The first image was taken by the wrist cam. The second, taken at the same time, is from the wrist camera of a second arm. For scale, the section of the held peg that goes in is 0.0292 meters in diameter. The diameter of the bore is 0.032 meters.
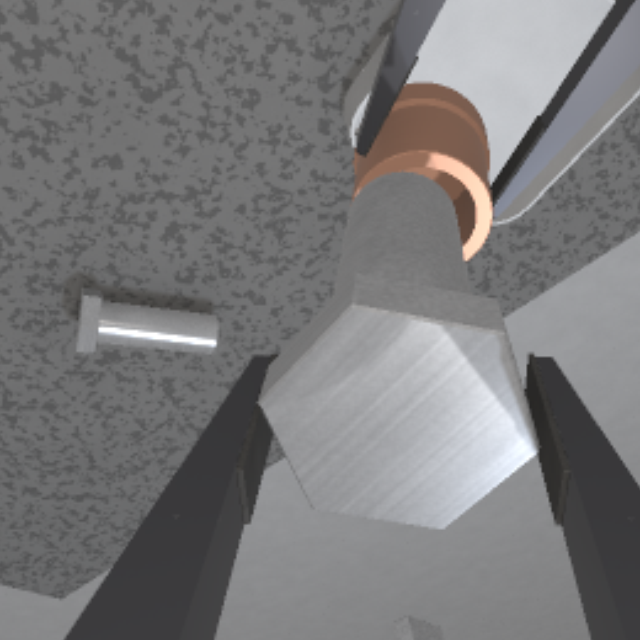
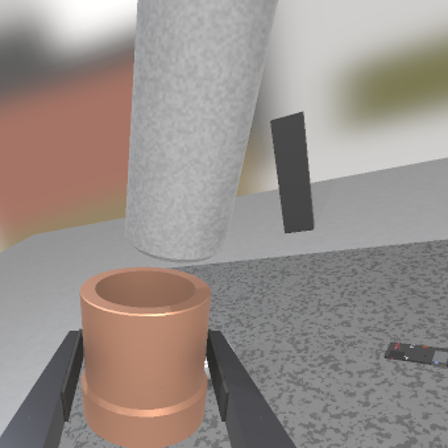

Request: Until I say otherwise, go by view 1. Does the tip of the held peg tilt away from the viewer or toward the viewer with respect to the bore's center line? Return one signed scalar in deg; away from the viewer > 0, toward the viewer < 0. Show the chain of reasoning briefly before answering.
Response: If it were straight, the held peg would be seen about 31° from end-on
It's seen about 20° from end-on
Its tail end leans 31 - 20 = 11° toward the viewer, so its tip points away from the viewer
=> 11
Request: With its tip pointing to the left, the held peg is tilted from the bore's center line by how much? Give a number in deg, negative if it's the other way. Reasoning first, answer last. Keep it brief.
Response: Tip at [402, 222]
50 mm back along its center line: [402, 306]
If it were straight, that would be at [397, 342]
The difference has a component of 4.2 px to the right
At about 4.69 px/mm, that's 4.2 / 4.69 = 0.9 mm
Its tail end leans asin(0.9 / 50) = 1° that way, so its tip points to the left
=> 1
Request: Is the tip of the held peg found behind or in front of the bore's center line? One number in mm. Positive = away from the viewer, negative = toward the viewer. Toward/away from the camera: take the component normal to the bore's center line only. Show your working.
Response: View 1: tip at [402, 222], bore at [421, 217]
View 2: tip at [174, 242], bore at [145, 287]
Let g be the gap along the axis, d the offset away from view 1's camera, and s the offset to the right in view 1
s ≈ -5.4 mm
In view 1 it looks 1.4 mm out along the axis: 0.51 g + 0.86 d + 0.02 s = 1.4
In view 2 it looks 13.1 mm out along the axis: 0.93 g + 0.32 d - 0.17 s = 13.1
Solving: g = 15.7 mm, d = -7.6 mm
=> -7.6
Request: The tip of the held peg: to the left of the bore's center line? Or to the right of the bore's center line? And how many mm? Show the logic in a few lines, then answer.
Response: Tip at [402, 222], bore at [421, 217]
Gap along the axis ≈ 15.6 mm
Pushed straight in, it lands at [403, 194]
Its miss has a component of 18.6 px to the left
Scale that way ≈ 3.47 px/mm
Offset = 18.6 / 3.47 = 5.4 mm
=> Left, 5.4 mm
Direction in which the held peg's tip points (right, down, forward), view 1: [0.01, -0.49, 0.87]
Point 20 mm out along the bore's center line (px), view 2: [146, 224]
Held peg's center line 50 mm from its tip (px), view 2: [202, 32]
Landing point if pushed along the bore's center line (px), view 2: [172, 292]
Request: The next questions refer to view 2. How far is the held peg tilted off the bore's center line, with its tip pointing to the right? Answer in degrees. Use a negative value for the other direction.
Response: -4
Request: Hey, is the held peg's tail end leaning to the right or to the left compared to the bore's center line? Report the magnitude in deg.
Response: Right, 4°
